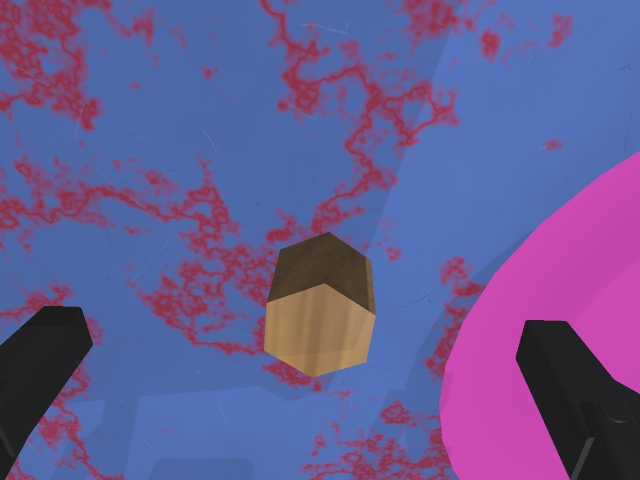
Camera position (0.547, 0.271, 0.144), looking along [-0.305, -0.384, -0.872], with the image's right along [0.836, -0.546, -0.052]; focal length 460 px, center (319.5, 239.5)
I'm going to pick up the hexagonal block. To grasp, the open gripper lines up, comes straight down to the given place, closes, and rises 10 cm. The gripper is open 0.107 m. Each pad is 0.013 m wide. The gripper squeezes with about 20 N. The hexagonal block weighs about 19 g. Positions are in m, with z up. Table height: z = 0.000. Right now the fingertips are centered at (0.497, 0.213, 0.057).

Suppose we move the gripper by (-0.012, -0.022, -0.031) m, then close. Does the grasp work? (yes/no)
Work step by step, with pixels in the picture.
Open fingertips: (155, 324) and (477, 333)
Their height above the table: 0.025 m
Way in: clear.
The fingers overlap it by 0.007 m from their tips.
Width at the pads: 0.034 m
Once gripped, the pads press on it head-on.
Weight: about 19 g
Center of mass: (320, 302), 0.004 m horizontally from the middle of where it's gripped
The pads can hold that.
Answer: yes

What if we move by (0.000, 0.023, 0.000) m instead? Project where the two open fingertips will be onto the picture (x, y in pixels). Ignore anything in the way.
(12, 259) and (479, 270)

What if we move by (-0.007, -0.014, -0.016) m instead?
(132, 331) and (497, 342)
